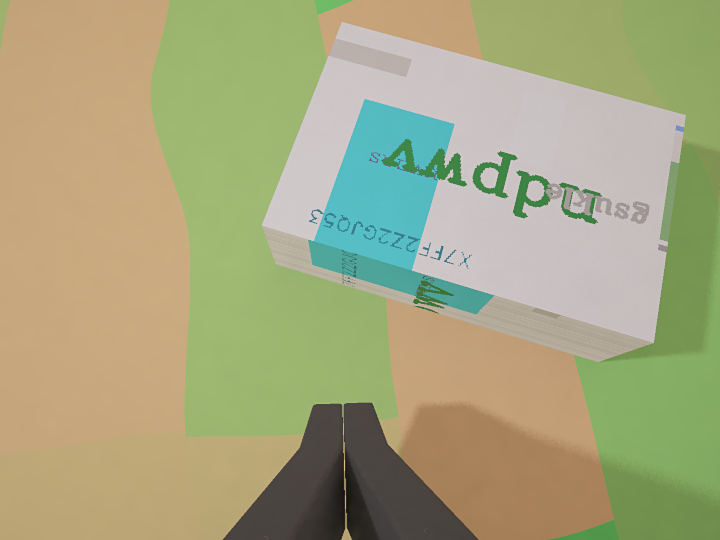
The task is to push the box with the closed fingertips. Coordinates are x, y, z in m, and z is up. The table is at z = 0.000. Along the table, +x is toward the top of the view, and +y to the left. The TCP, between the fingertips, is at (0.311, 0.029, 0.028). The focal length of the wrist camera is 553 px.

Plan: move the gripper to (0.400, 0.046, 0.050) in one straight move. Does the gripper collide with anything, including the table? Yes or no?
No
